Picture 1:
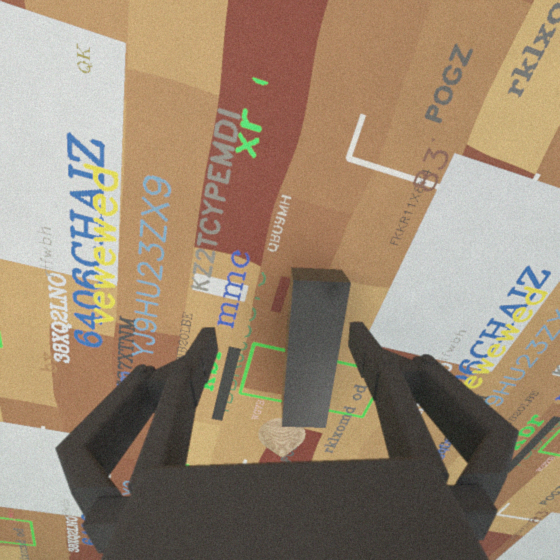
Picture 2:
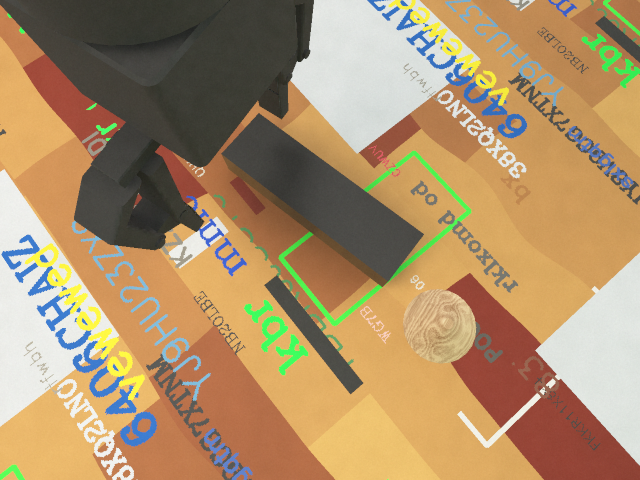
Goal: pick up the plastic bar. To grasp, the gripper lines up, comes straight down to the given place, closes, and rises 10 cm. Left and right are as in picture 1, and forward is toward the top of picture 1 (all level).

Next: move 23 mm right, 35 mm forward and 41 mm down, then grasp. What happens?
The fingers miss it, and close on air.

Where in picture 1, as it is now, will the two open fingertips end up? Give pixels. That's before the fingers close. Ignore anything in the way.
[263, 250] and [373, 246]

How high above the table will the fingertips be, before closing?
7 mm
